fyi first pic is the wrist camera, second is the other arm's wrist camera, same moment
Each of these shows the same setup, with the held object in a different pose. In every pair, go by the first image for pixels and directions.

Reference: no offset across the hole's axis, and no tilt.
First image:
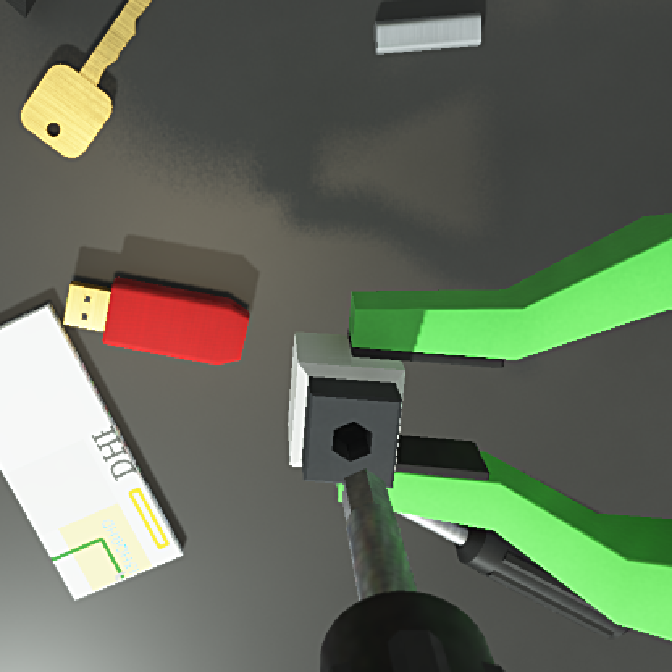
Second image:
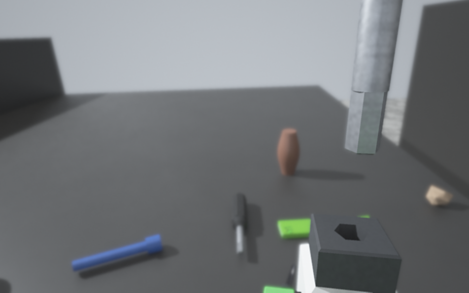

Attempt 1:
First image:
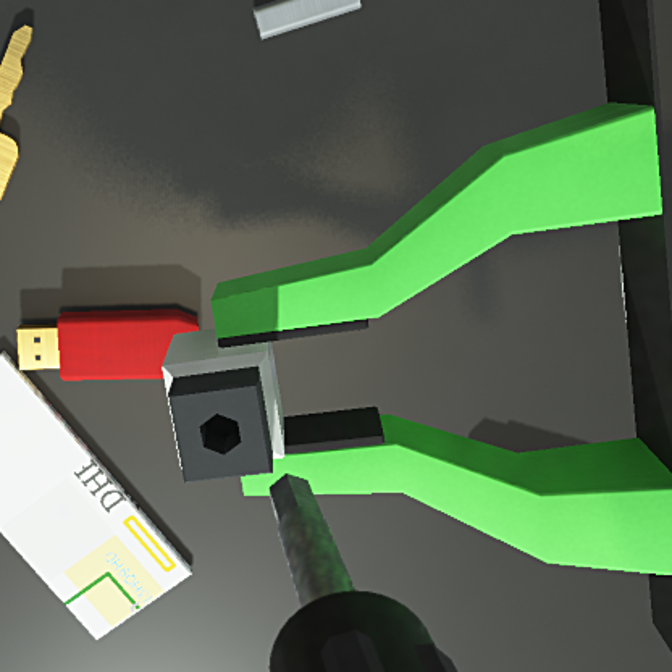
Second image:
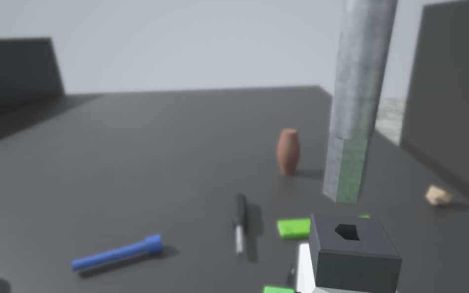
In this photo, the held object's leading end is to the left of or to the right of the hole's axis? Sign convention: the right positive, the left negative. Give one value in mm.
+9

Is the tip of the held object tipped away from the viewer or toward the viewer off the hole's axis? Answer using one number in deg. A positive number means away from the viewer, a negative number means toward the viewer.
+1

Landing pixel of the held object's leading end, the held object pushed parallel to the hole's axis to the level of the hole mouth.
[287, 457]

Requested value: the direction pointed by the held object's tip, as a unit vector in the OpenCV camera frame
[0.03, -0.21, 0.98]

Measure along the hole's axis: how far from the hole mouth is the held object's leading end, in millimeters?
11 mm

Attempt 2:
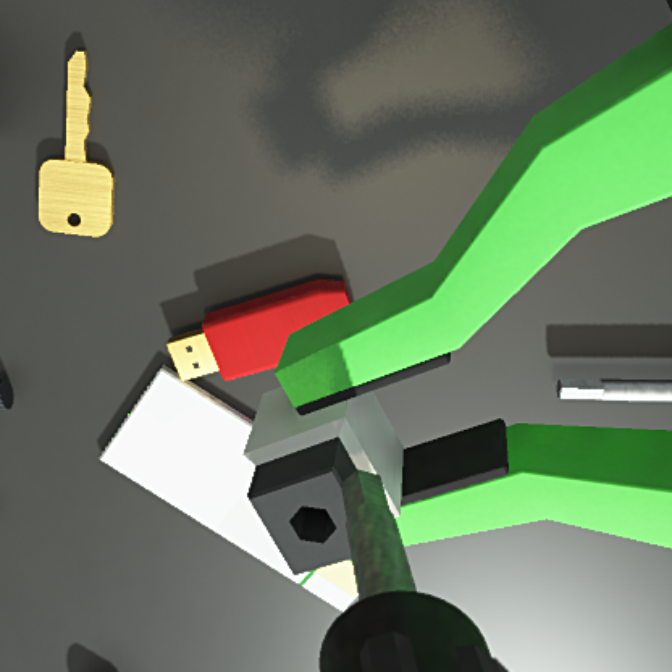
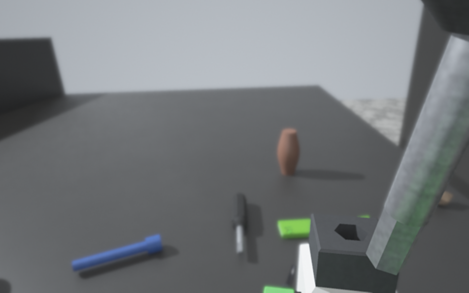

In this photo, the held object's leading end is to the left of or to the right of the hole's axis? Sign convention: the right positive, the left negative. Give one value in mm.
+5

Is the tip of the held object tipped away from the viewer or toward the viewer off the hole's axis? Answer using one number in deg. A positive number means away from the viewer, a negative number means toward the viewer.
+11

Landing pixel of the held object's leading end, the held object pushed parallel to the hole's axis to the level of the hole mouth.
[363, 485]

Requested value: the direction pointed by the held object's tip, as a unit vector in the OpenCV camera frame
[0.15, -0.22, 0.96]

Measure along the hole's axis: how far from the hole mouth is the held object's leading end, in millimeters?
1 mm

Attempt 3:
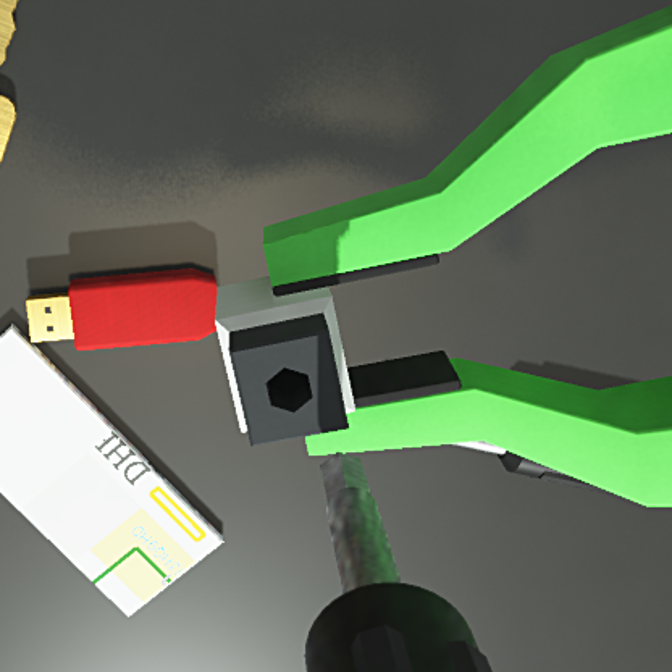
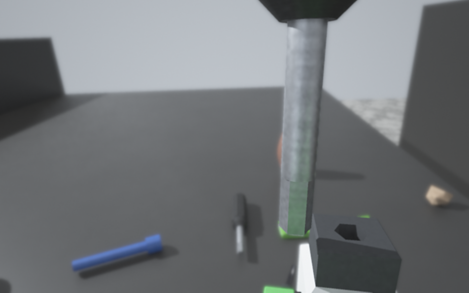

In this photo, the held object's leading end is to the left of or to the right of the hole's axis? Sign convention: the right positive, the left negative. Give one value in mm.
+4

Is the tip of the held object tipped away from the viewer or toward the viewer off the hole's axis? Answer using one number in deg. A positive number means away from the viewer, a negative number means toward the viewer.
0

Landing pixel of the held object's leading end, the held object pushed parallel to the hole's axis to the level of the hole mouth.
[339, 462]

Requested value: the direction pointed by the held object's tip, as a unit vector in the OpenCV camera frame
[0.11, -0.26, 0.96]

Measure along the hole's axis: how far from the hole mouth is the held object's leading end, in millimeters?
2 mm

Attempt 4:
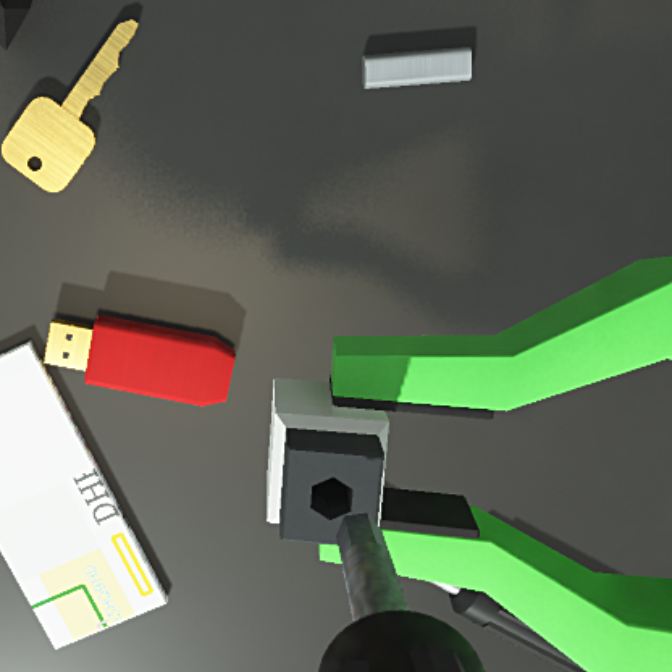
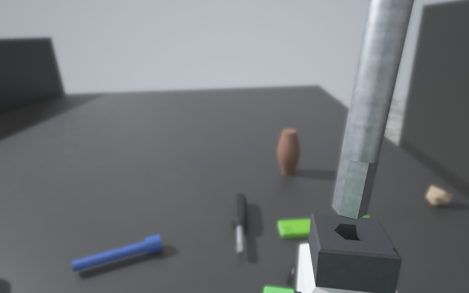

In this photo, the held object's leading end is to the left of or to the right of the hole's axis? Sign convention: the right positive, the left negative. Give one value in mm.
+2

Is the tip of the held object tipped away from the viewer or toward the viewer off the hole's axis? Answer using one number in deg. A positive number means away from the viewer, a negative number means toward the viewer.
+3

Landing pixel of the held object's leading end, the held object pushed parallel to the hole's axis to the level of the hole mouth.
[354, 513]

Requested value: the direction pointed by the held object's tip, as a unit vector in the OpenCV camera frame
[0.15, -0.13, 0.98]

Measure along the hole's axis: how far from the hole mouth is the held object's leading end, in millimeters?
6 mm

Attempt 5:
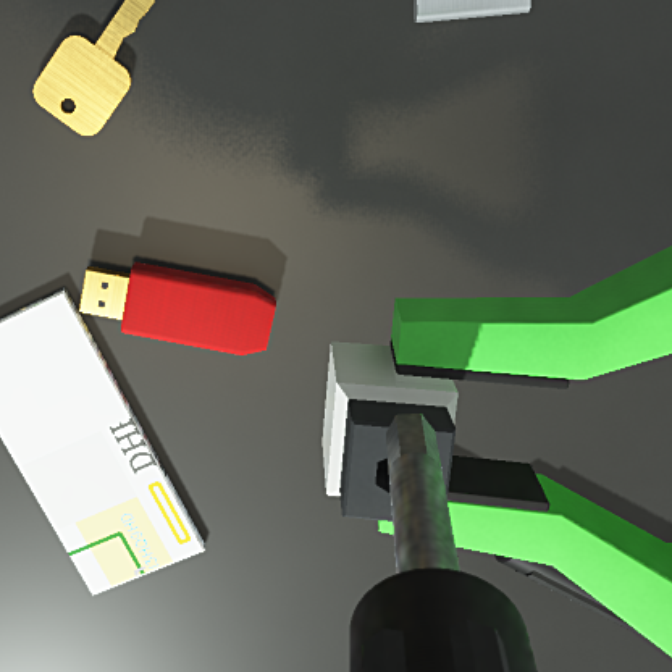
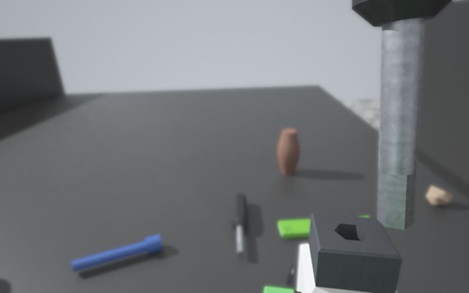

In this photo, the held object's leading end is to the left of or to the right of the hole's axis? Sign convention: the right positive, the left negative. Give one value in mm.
+3

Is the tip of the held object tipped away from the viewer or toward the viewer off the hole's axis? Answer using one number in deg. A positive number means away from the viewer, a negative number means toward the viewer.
-4

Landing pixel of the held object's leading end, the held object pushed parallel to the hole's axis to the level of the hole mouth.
[407, 422]

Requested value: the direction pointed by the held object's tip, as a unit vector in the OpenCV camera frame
[0.22, -0.35, 0.91]

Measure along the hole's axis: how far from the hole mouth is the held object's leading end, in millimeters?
3 mm
